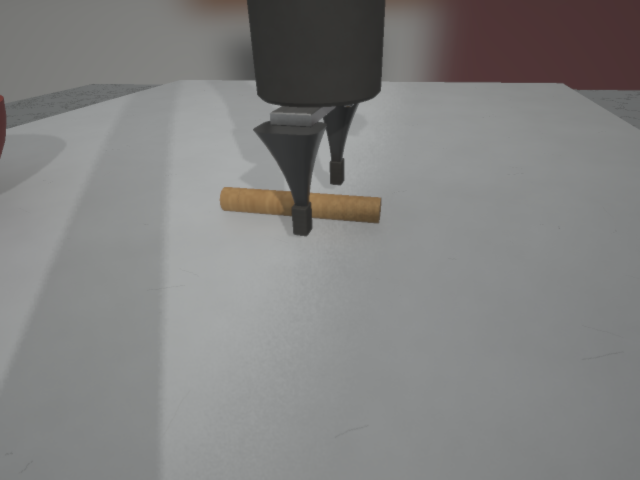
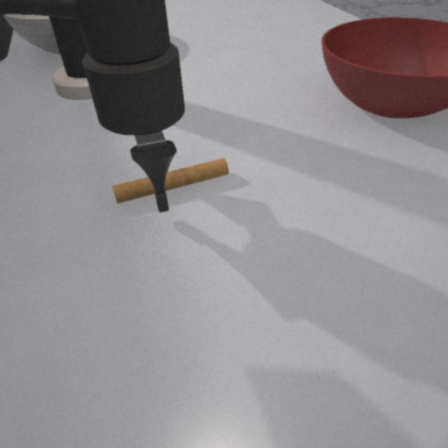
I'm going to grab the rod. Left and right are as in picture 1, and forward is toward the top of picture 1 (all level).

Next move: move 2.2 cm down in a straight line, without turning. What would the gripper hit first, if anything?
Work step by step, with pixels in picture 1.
Path of the gripper's tip: [322, 204] to [323, 233]
Height above the table: 0.9 cm to -1.2 cm
After 1.0 cm, a finger hits the table at [301, 241].
Answer: The table
